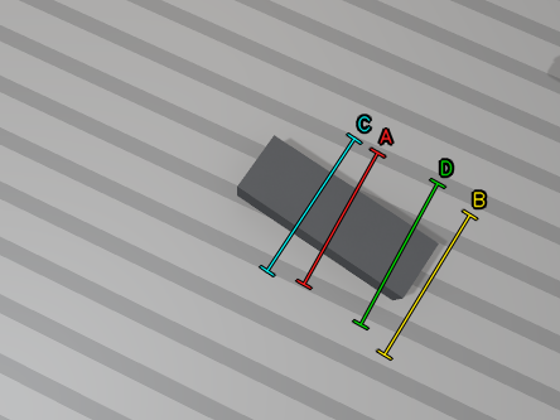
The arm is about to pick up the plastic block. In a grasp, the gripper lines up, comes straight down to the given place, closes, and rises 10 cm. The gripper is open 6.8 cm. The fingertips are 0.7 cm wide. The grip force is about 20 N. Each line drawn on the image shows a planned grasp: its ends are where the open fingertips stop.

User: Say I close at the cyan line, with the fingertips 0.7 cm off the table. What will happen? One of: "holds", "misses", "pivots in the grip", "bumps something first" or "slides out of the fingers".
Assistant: holds
